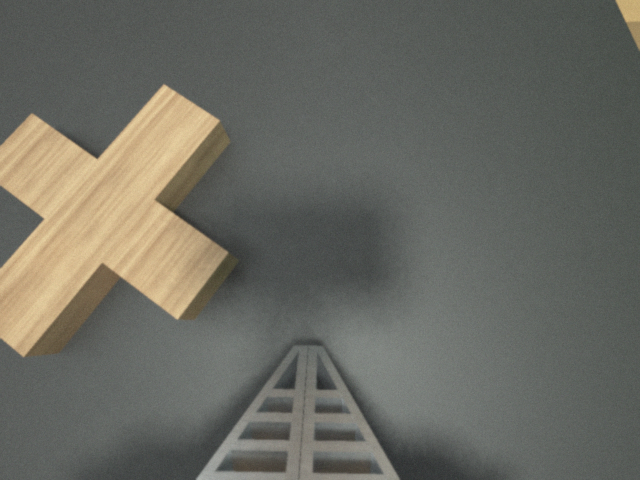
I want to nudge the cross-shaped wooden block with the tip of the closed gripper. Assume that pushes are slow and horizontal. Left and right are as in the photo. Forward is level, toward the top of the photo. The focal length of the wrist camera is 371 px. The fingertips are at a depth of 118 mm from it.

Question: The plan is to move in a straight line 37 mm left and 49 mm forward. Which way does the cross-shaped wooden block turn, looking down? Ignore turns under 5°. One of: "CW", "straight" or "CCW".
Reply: CCW

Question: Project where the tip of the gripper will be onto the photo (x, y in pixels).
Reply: (204, 209)

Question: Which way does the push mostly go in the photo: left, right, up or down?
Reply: up
